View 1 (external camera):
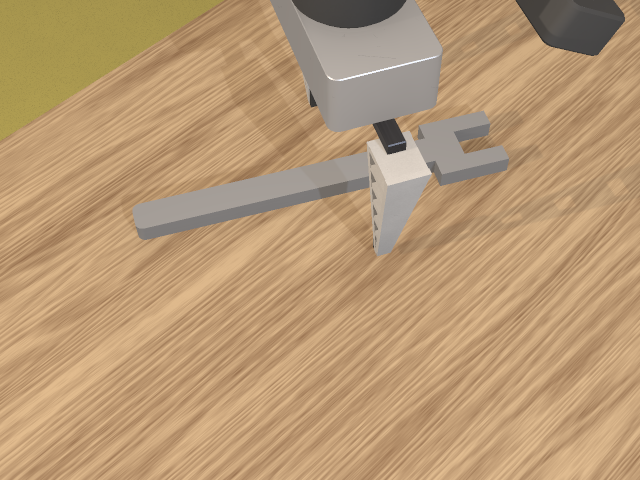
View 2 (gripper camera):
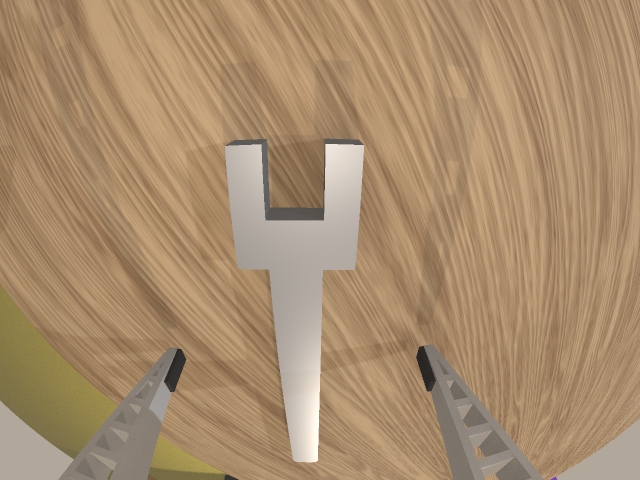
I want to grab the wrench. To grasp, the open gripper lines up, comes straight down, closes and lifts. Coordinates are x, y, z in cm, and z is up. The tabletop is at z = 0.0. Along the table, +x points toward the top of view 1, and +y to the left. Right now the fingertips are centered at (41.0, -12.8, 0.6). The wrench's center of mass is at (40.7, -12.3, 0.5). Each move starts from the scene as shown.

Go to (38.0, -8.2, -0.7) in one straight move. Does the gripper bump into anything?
Yes.

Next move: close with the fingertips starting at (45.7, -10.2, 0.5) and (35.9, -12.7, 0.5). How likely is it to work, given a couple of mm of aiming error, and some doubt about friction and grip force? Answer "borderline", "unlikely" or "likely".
likely

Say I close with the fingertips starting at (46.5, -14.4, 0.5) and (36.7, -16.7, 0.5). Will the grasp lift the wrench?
Yes.

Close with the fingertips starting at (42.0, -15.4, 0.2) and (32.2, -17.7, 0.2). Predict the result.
A finger hits the wrench on the way in.

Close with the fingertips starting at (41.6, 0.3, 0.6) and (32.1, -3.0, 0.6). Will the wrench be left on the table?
Yes.

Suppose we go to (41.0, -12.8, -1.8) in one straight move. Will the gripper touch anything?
Yes.

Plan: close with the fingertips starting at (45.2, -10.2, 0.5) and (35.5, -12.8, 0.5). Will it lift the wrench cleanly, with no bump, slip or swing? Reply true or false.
true

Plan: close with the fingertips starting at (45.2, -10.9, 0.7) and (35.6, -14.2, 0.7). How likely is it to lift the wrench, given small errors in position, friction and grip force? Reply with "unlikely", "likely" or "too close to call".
likely

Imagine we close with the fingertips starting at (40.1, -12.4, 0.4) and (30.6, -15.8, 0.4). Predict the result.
A finger hits the wrench on the way in.

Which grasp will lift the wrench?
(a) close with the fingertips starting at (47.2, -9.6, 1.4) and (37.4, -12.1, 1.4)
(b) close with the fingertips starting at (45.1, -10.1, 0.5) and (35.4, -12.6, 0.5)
(b)
